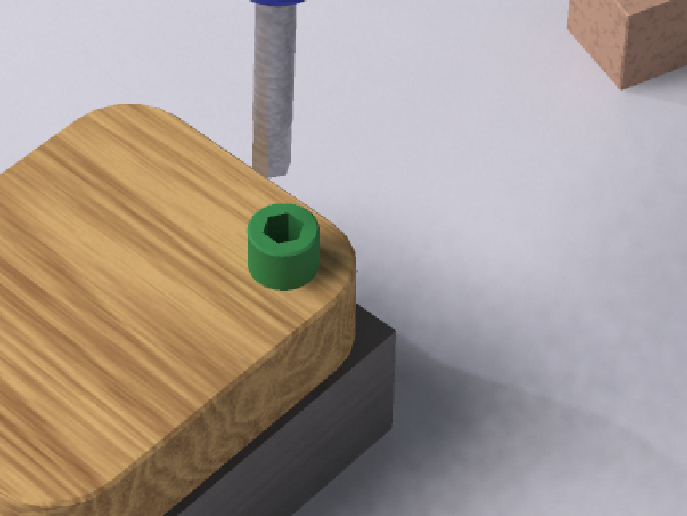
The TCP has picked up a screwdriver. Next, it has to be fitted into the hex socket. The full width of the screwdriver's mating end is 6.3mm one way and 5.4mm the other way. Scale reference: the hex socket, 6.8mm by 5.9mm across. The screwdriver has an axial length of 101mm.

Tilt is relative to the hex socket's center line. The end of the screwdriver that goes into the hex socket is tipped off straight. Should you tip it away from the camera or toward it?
away
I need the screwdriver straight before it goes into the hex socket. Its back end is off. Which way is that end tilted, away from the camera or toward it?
Away from the camera.
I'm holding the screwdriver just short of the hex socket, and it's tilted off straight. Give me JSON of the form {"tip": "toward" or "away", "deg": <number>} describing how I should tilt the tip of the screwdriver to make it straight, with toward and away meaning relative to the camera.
{"tip": "away", "deg": 6}
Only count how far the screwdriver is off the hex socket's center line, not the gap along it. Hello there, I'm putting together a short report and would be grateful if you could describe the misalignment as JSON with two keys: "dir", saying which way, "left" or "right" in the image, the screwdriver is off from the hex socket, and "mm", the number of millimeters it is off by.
{"dir": "left", "mm": 1.8}
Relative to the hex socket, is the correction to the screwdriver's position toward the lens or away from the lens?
Toward the lens
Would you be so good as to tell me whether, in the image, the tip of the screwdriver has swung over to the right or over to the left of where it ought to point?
It has swung 2° over to the left.
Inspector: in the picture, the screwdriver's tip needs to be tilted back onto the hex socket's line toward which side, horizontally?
Right
